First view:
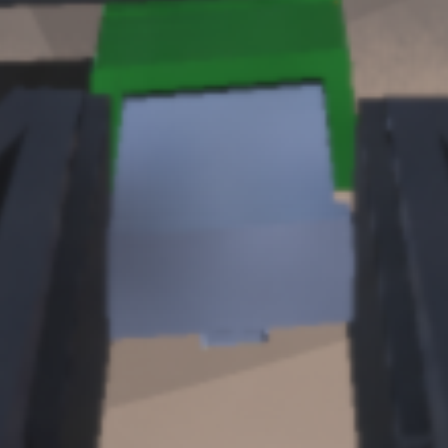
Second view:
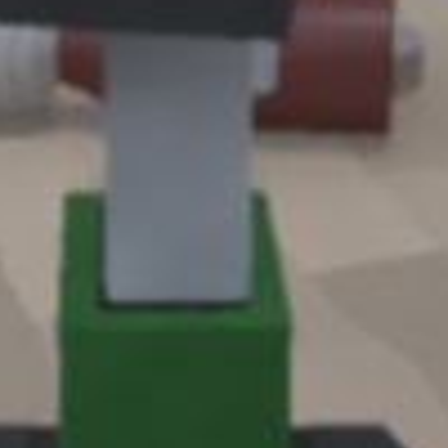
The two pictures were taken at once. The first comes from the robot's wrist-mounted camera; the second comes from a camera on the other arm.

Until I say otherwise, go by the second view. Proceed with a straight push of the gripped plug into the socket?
Yes. It's lined up and straight, so guide it straight in.
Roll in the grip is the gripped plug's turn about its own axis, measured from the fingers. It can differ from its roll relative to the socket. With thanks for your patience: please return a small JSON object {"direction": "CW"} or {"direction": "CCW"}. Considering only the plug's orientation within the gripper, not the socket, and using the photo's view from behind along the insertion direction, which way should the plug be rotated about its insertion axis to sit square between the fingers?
{"direction": "CW"}
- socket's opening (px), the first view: (226, 131)
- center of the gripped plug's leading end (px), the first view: (227, 134)
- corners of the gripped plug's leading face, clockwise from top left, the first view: (124, 98), (321, 82), (328, 169), (135, 184)
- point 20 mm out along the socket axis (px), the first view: (227, 284)
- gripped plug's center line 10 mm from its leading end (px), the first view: (227, 205)
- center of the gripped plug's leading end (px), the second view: (173, 250)
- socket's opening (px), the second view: (169, 253)
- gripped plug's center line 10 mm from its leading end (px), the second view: (173, 55)
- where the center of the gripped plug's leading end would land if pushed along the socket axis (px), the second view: (173, 253)
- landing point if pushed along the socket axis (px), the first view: (227, 133)
